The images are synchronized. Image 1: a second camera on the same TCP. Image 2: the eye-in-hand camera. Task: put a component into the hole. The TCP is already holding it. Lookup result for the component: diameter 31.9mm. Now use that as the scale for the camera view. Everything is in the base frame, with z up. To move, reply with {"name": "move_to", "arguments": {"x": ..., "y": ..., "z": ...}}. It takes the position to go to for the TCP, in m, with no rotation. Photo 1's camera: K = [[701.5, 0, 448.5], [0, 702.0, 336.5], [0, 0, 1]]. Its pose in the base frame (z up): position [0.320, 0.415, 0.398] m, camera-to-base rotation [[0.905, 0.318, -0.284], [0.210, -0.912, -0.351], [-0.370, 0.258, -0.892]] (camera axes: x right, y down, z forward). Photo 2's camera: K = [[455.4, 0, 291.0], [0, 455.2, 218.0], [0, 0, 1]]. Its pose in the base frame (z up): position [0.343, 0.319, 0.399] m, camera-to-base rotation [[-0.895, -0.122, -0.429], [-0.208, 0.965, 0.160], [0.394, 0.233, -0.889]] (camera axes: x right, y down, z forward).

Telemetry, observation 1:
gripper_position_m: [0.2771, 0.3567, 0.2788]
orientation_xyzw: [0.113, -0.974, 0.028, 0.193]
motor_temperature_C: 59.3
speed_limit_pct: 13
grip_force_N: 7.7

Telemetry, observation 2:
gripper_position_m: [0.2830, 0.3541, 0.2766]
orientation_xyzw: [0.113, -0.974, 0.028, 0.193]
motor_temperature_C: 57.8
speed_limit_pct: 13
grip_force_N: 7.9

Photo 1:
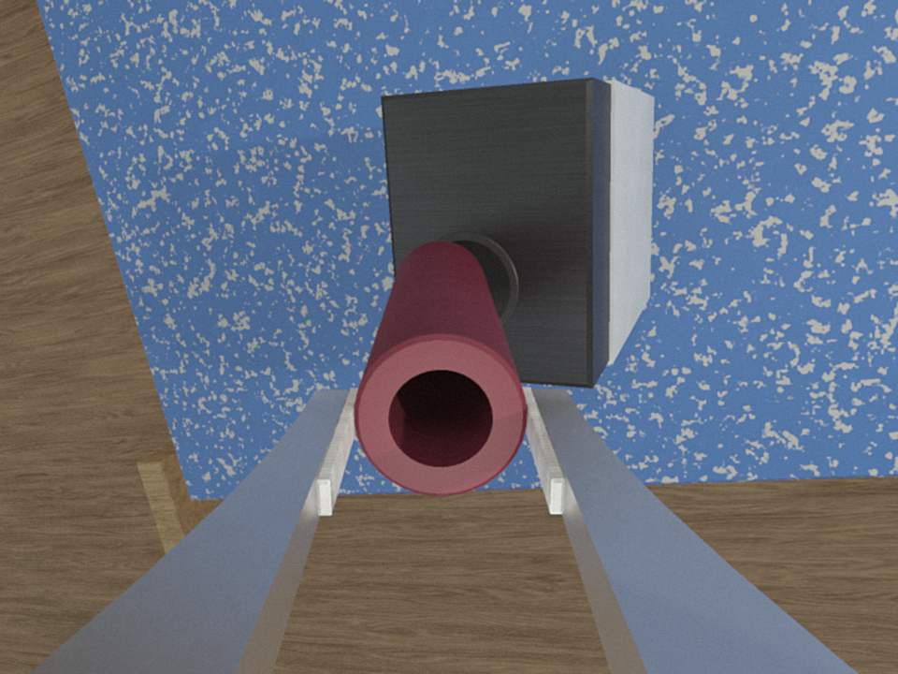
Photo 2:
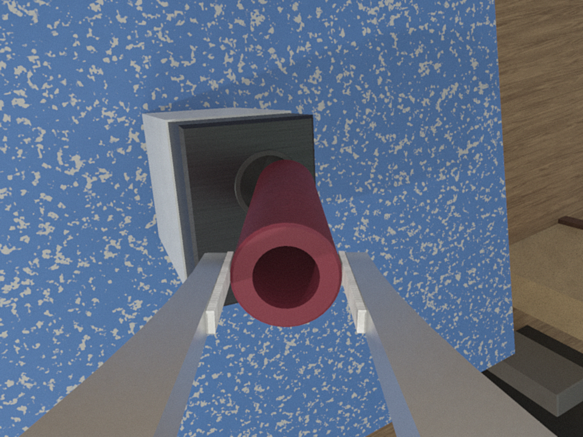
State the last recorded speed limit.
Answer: 13%
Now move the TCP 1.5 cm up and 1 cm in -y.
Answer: {"name": "move_to", "arguments": {"x": 0.2830, "y": 0.3441, "z": 0.2916}}
